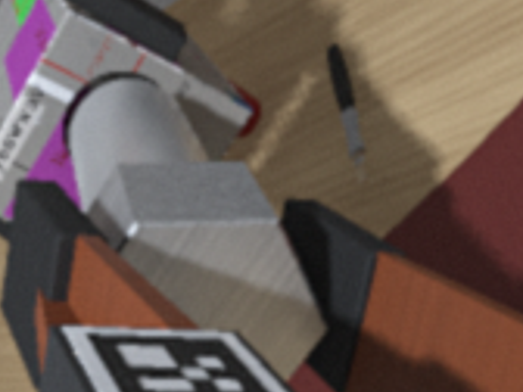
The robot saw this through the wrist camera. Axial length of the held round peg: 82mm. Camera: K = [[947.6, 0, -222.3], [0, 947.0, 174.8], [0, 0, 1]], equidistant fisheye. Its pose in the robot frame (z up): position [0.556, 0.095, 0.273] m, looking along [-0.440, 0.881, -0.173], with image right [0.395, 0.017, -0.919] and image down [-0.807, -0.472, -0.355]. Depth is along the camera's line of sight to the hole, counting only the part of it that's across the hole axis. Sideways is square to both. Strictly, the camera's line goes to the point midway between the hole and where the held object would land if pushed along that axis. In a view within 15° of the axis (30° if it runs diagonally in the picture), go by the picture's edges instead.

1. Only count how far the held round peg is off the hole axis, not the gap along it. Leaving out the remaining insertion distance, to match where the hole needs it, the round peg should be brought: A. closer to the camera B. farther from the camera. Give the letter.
B
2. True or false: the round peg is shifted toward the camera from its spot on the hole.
True
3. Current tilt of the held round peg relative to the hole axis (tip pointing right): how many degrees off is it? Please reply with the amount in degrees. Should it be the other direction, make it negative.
2
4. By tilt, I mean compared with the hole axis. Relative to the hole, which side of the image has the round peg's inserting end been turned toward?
Right
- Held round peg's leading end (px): (128, 136)
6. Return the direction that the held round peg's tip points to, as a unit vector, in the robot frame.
[-0.01, 0.98, -0.21]
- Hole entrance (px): (119, 126)
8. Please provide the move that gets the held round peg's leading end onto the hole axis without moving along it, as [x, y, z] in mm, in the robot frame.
[-1.9, -0.1, -1.2]
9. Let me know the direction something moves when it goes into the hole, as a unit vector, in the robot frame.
[0.01, 0.99, -0.13]
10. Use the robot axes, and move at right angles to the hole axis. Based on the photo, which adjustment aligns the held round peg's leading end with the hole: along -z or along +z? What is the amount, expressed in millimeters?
-z, 1 mm
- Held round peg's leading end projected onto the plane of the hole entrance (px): (119, 117)
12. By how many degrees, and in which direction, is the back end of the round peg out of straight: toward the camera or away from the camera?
5°, toward the camera
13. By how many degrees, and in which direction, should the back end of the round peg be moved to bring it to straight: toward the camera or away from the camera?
5°, away from the camera
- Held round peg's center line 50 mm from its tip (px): (164, 236)
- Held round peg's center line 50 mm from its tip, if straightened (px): (182, 251)
